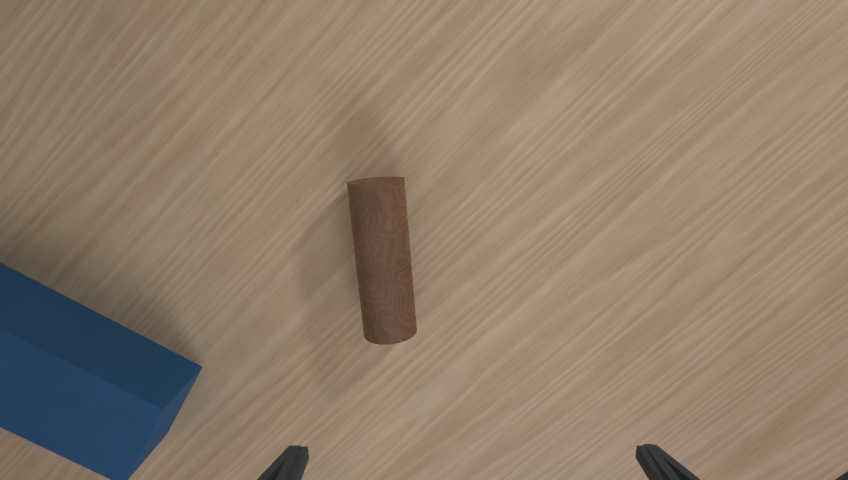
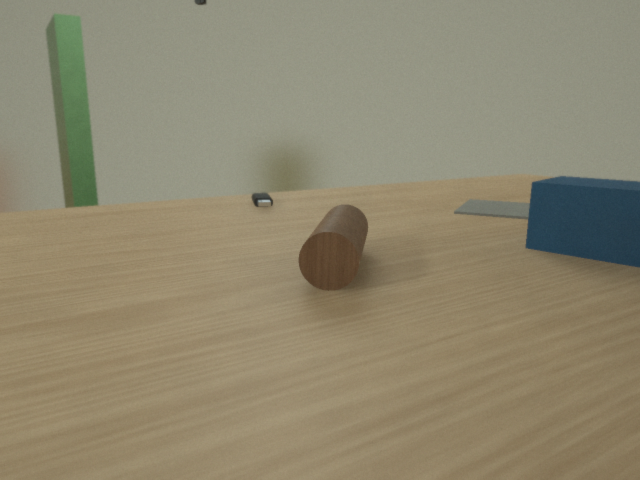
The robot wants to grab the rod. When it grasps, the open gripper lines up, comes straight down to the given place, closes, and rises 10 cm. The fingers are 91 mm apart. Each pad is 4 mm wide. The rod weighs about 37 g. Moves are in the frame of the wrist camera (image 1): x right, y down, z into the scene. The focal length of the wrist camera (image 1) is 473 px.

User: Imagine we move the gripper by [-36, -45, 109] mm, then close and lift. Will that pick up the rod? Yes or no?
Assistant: No
